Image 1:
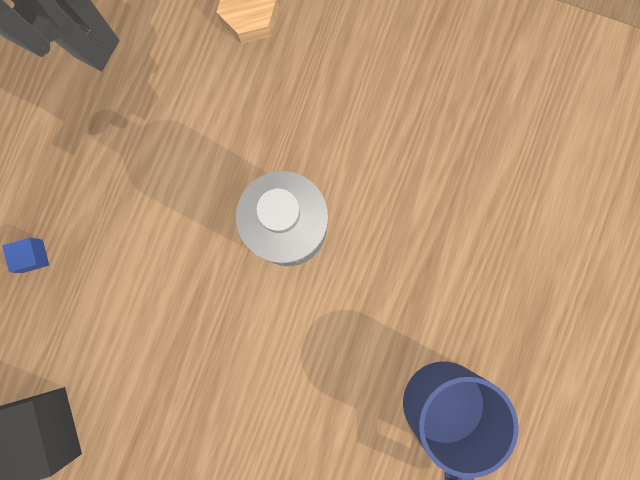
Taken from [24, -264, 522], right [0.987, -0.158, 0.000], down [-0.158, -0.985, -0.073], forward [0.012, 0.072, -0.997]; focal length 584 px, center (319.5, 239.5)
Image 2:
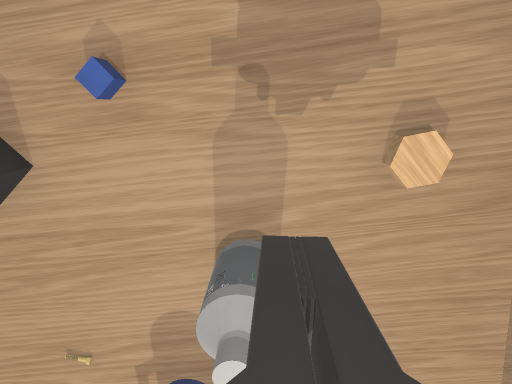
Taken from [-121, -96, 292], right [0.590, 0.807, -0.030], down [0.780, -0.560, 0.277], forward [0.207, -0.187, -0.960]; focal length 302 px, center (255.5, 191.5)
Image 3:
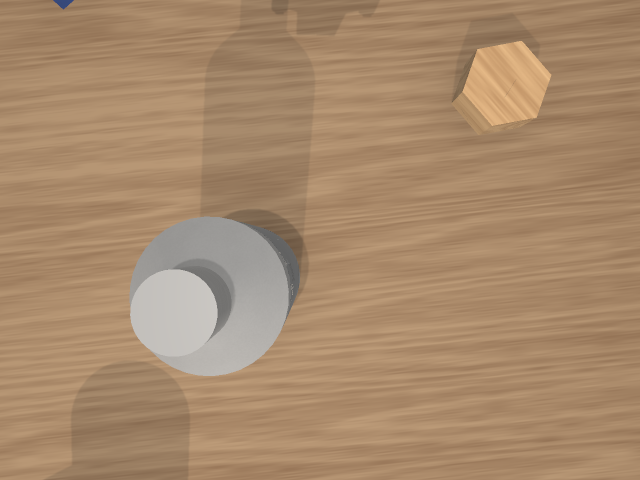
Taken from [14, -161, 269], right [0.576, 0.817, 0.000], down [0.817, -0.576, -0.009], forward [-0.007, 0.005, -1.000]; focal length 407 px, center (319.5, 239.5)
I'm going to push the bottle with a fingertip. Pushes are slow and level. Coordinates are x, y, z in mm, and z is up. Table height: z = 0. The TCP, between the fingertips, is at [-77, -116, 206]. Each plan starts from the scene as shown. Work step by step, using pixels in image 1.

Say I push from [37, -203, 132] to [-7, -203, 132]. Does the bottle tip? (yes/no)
Center of mass: [285, 222]
Path: [324, 190] to [258, 201]
The push is 132 mm up, and the edge of the base is 34 mm past the center of mass.
Tipping takes table friction over about 0.3, and most tables have more.
Answer: yes

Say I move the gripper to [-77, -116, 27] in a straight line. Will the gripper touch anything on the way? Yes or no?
Path of the gripper's tip: [97, 48] to [176, 131]
Height above the table: 206 mm to 27 mm
Nothing is in the way.
Answer: No

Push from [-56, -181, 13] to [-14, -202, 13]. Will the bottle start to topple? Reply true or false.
Center of mass: [285, 222]
Path: [214, 204] to [265, 220]
The push is 13 mm up, and the edge of the base is 34 mm past the center of mass.
Tipping takes table friction over about 2.6, and most tables have less.
Answer: false
